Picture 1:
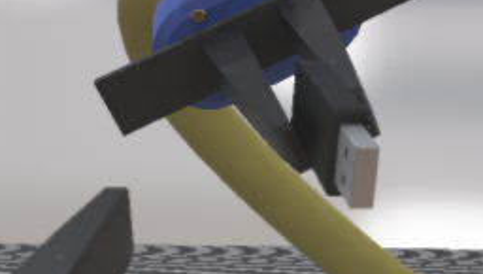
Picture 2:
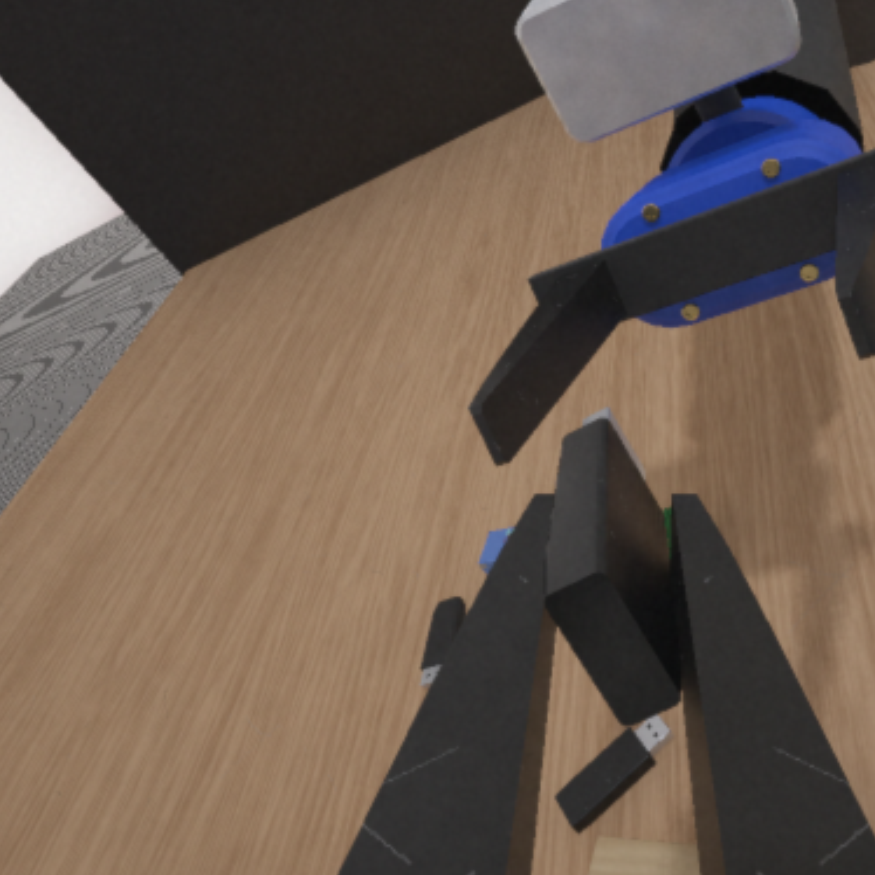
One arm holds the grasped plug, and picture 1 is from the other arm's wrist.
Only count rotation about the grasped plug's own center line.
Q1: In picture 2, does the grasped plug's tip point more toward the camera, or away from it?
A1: away
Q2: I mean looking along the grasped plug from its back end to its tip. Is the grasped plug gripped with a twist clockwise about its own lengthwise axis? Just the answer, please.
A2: no
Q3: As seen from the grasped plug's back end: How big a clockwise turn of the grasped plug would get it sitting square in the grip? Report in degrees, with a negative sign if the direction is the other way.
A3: 28
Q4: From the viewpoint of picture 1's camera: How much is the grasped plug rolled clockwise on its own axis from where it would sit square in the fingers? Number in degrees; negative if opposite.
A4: 28
